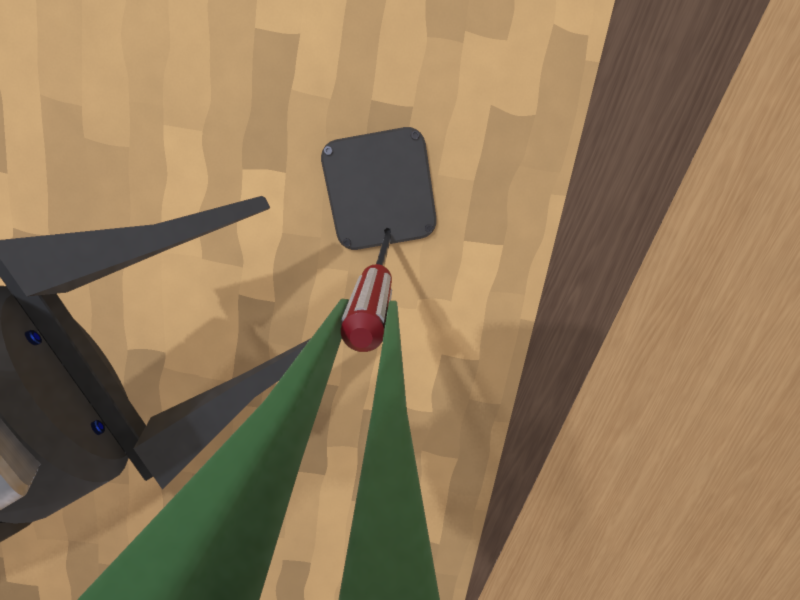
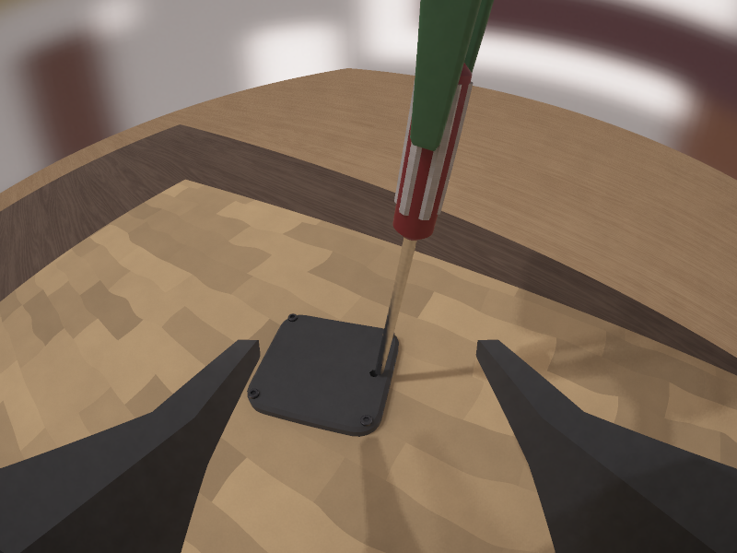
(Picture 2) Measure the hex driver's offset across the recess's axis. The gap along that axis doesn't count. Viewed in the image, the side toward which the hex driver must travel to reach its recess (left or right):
Left

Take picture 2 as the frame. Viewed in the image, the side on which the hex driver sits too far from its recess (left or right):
Right

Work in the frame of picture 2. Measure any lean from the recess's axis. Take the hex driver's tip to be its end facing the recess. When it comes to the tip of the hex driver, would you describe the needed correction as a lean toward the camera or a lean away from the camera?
Toward

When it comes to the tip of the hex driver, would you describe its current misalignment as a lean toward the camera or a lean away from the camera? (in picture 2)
Away

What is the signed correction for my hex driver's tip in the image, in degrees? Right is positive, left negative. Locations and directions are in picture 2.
7°
